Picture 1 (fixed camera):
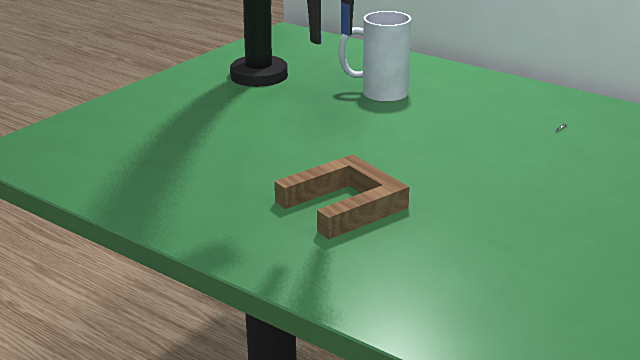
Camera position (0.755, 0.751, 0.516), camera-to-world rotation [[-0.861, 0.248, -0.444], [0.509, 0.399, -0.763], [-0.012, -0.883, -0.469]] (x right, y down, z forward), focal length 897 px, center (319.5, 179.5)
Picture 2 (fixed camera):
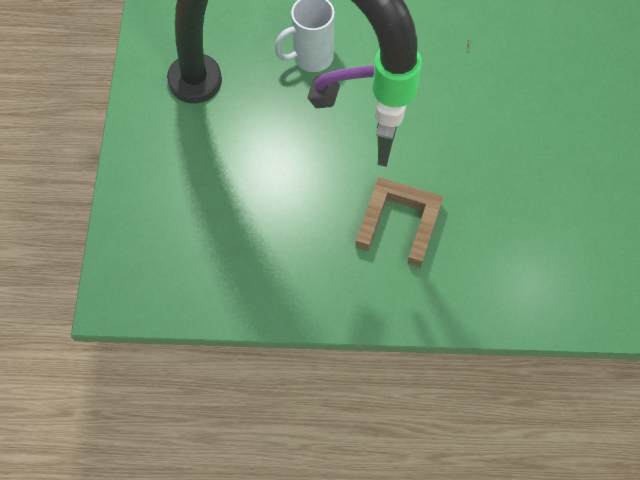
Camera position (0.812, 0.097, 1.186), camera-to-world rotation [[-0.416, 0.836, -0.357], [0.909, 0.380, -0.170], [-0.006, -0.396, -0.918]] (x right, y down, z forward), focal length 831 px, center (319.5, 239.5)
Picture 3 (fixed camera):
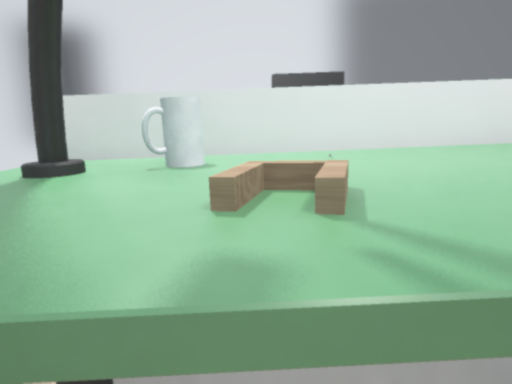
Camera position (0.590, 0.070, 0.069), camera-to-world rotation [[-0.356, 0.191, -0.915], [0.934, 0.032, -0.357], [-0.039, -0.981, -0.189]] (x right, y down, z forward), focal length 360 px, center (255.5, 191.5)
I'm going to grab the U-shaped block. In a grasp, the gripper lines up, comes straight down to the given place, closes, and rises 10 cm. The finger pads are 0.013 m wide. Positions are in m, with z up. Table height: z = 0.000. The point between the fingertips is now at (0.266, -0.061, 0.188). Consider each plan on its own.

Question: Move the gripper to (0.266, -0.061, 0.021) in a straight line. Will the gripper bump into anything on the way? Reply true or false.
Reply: true

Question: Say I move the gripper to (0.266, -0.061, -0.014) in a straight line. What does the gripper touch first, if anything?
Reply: The U-shaped block

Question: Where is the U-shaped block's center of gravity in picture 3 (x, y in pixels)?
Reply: (289, 180)

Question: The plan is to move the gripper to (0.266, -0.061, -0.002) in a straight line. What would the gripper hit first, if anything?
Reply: The U-shaped block

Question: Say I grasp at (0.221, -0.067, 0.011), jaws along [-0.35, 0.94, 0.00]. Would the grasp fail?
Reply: Yes

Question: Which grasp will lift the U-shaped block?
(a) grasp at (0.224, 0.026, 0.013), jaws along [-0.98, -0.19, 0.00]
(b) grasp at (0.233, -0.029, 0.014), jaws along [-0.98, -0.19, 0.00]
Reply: (b)

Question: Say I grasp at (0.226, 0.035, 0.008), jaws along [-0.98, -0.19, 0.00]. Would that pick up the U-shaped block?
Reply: No

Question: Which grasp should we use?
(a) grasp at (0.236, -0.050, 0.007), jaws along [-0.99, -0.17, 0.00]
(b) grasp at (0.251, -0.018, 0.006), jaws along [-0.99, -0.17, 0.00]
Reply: (a)
